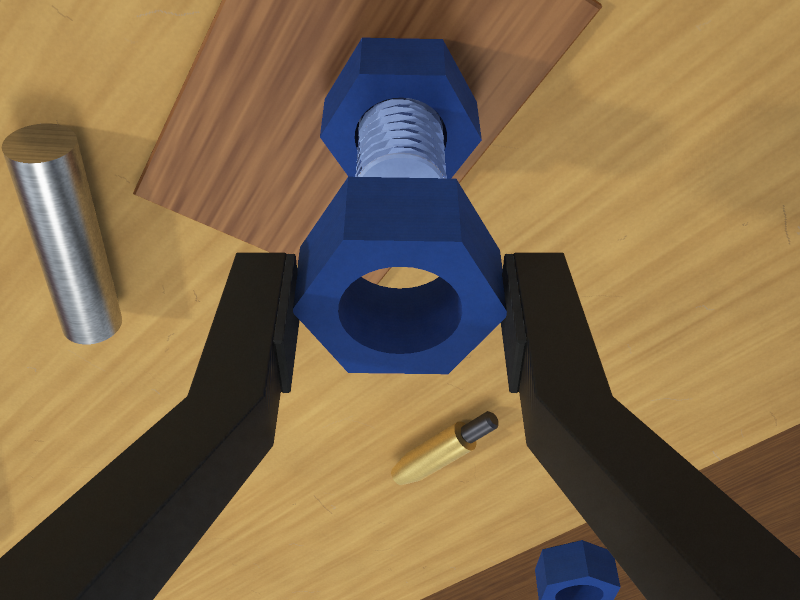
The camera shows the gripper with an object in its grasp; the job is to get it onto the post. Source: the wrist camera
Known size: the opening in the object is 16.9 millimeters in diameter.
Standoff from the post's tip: 1.83 cm
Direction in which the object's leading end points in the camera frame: [0.00, -0.70, 0.71]
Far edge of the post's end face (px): (401, 227)
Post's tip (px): (401, 193)
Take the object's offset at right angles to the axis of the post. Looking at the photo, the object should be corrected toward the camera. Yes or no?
No
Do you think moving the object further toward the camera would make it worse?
Yes
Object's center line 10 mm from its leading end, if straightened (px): (400, 294)
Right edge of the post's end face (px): (444, 193)
